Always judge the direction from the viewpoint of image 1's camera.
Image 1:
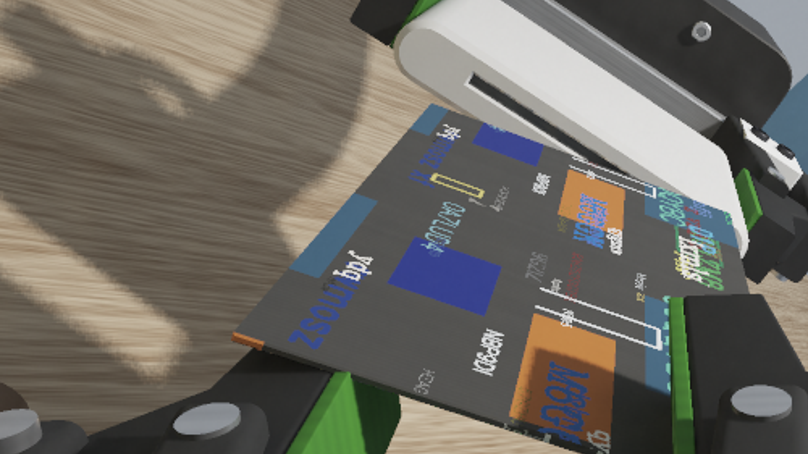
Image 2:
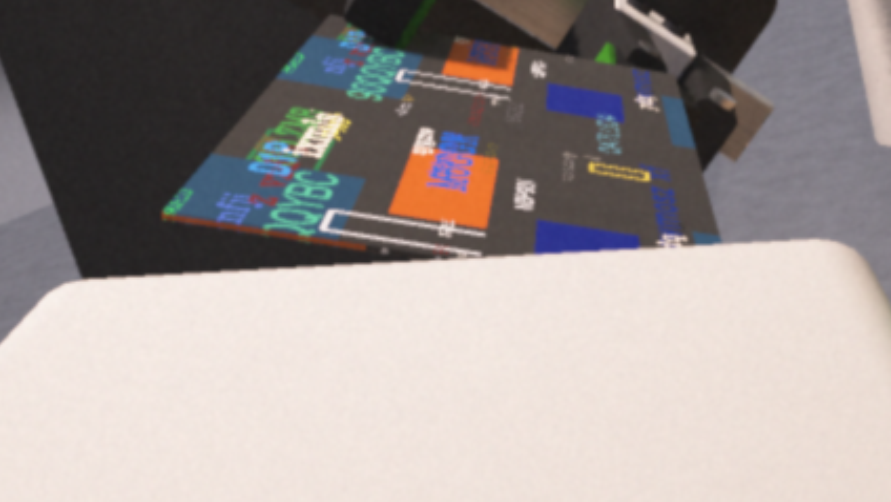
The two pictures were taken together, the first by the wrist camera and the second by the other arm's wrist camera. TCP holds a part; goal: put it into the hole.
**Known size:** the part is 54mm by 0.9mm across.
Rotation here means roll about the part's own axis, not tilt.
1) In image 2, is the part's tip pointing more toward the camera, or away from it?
toward

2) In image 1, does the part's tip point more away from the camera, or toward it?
away

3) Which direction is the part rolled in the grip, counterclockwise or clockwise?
clockwise
